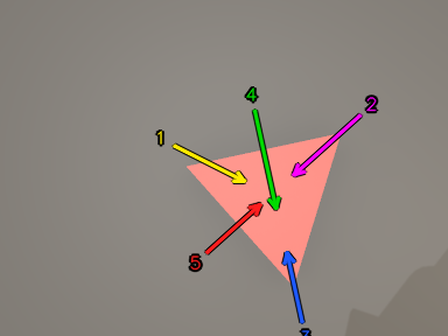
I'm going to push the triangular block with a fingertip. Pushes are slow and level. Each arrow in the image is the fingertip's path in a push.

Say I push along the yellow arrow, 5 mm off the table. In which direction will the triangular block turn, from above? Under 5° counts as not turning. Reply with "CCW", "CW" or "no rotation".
CCW
